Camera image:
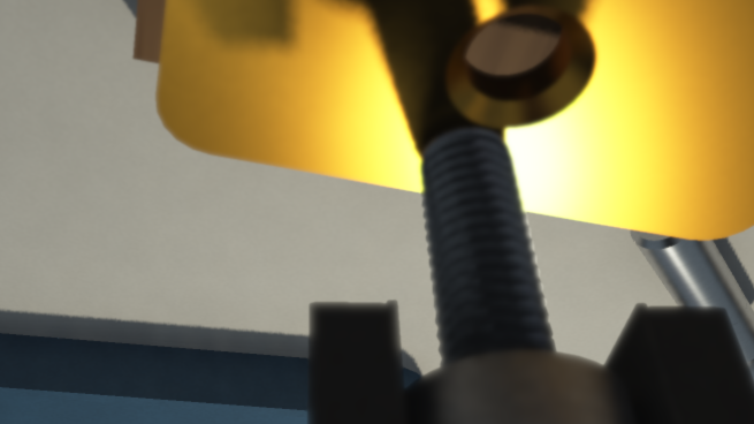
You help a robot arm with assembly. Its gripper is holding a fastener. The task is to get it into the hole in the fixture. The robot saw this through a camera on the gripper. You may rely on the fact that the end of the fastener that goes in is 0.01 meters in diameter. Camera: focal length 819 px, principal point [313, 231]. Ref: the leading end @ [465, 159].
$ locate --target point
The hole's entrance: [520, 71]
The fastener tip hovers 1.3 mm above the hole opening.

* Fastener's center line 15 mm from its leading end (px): [483, 272]
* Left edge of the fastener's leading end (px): [420, 169]

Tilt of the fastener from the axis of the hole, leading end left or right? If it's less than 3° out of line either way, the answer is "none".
none
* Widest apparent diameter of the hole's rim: 112 px
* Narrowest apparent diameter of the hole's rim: 85 px

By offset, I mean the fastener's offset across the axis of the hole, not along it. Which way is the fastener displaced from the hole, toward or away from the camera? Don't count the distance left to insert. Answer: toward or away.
away

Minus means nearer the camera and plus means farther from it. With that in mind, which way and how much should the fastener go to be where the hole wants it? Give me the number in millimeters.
-9 mm
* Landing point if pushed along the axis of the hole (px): [463, 151]
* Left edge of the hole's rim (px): [467, 84]
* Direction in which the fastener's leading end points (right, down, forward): [0.01, -0.76, 0.65]
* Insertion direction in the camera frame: [0.01, -0.73, 0.69]

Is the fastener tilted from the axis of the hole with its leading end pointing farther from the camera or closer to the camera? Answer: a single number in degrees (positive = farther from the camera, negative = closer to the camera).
-3
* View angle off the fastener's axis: 45°
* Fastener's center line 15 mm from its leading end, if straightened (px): [483, 267]
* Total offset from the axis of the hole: 11 mm
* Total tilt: 3°
